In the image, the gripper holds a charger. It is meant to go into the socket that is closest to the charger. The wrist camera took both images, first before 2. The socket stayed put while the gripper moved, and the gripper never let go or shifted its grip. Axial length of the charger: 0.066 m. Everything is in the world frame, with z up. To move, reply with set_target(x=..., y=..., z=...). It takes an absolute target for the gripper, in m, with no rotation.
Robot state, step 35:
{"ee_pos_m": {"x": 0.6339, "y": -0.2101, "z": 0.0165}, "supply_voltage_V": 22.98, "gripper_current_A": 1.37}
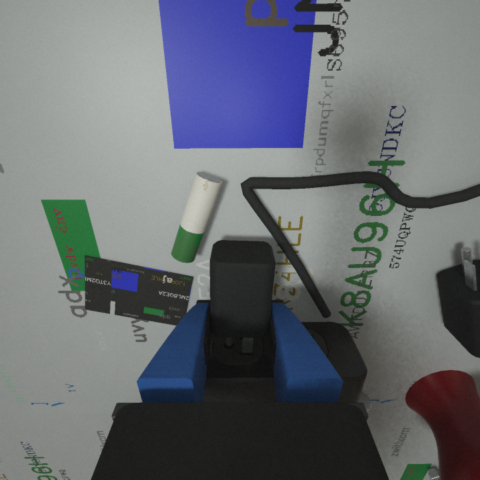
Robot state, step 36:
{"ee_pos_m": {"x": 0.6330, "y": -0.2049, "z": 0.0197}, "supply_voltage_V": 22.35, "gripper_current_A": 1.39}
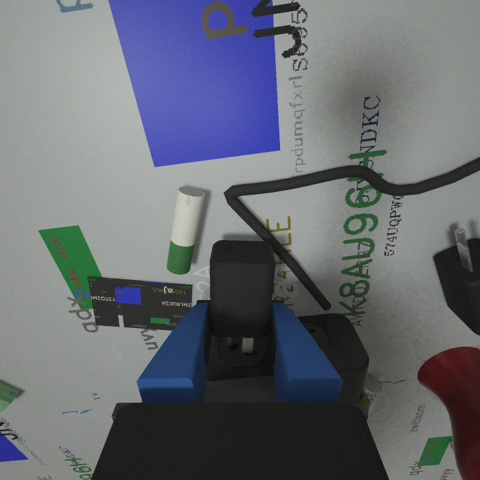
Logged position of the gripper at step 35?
{"x": 0.6339, "y": -0.2101, "z": 0.0165}
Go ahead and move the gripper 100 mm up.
set_target(x=0.6330, y=-0.2049, z=0.1197)
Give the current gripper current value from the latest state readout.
1.39 A
